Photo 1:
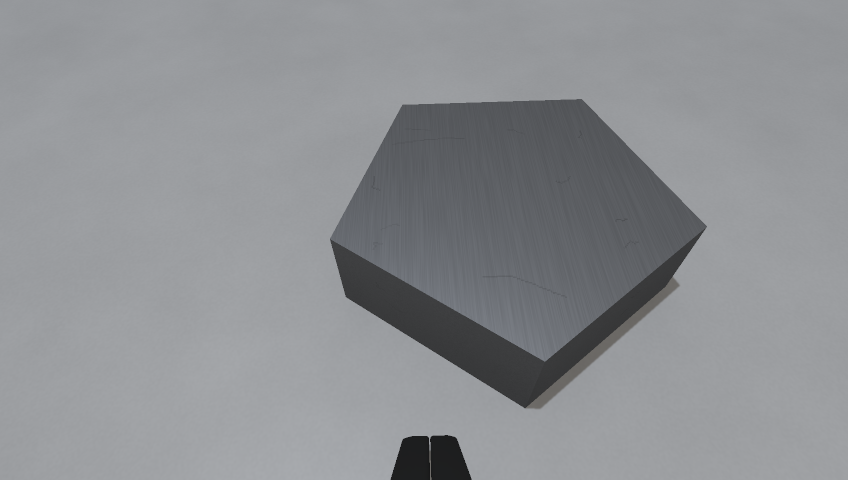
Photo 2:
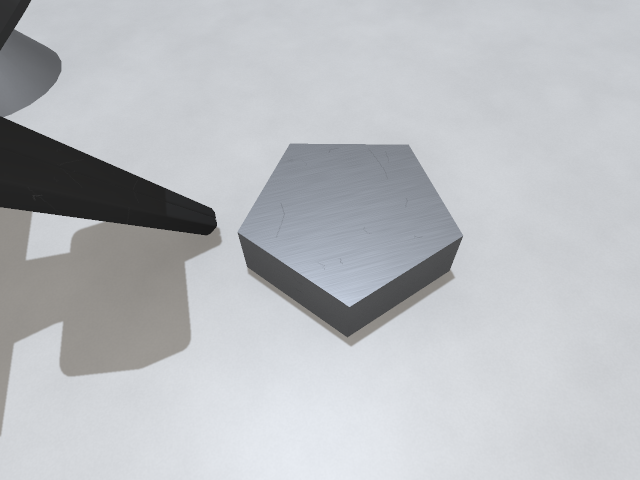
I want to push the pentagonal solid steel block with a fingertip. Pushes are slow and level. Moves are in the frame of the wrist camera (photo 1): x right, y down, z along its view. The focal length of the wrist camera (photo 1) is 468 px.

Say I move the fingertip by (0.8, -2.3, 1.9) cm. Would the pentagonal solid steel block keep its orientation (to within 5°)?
Yes
